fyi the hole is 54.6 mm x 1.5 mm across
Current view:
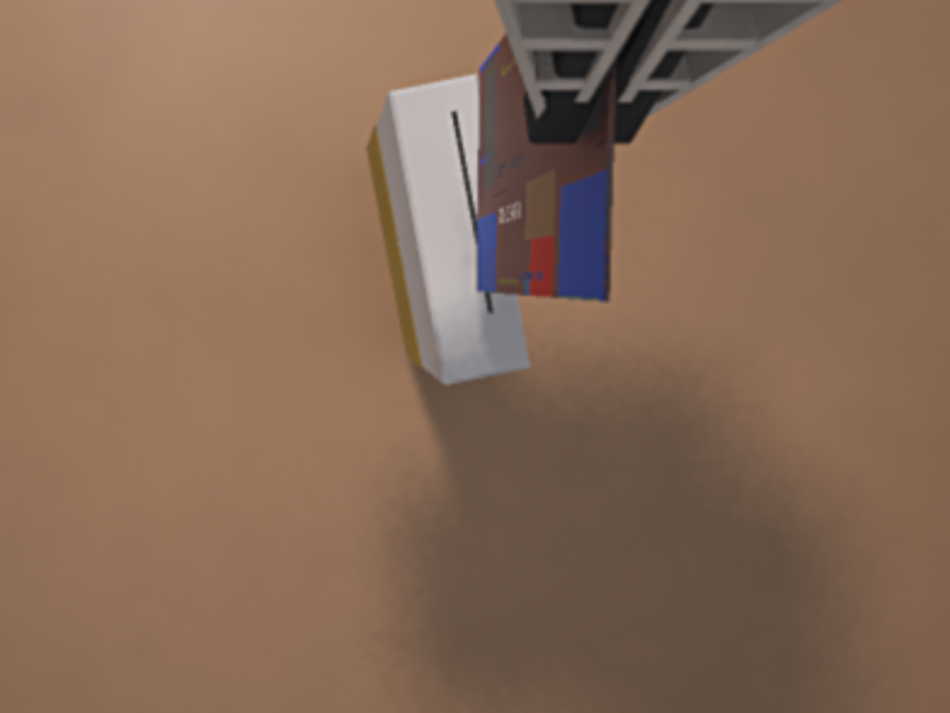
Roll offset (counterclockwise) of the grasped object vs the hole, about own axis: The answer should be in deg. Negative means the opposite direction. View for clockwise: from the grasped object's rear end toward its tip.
-11

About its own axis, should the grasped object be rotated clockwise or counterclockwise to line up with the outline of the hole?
Counterclockwise

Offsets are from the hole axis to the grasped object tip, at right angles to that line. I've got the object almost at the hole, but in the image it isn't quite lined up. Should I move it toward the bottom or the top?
bottom

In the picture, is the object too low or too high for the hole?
It's too high in the picture.
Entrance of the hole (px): (472, 213)
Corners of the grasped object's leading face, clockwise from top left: (478, 75), (482, 75), (479, 286), (475, 286)
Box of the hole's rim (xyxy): [451, 113, 493, 311]
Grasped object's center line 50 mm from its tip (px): (536, 146)
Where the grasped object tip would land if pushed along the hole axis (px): (467, 189)
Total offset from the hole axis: 6.6 mm
